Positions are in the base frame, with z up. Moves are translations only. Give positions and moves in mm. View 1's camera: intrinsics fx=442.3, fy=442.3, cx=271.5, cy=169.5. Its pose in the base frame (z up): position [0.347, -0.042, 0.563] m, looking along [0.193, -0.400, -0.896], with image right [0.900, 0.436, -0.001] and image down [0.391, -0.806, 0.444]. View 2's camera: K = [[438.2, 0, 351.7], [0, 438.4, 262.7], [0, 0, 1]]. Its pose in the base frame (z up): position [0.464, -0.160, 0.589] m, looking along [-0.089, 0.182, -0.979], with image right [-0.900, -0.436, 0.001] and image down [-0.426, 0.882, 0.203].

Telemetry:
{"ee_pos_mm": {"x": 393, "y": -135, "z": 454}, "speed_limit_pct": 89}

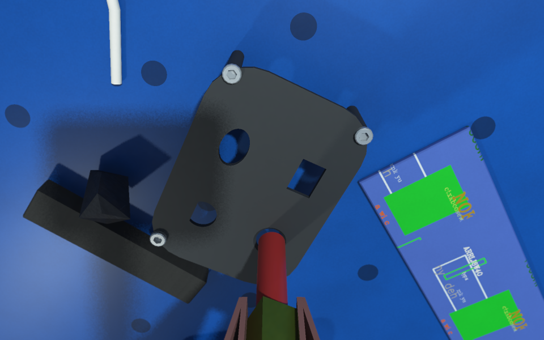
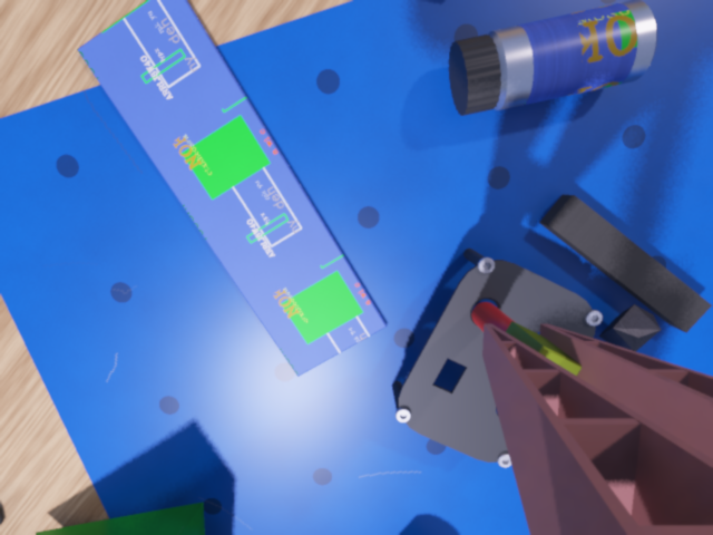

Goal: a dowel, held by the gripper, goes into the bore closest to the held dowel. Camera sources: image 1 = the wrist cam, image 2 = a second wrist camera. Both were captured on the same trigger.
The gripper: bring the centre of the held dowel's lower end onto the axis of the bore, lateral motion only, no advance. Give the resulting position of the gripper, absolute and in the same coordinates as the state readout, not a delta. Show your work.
Now at {"x": 393, "y": -135, "z": 454}
Move by {"x": -1, "y": -1, "z": 0}
x: 393 - 1 = 392
y: -135 - 1 = -136
z: 454 + 0 = 454
=> {"x": 392, "y": -136, "z": 454}
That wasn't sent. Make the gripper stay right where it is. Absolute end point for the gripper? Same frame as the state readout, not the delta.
{"x": 393, "y": -135, "z": 454}
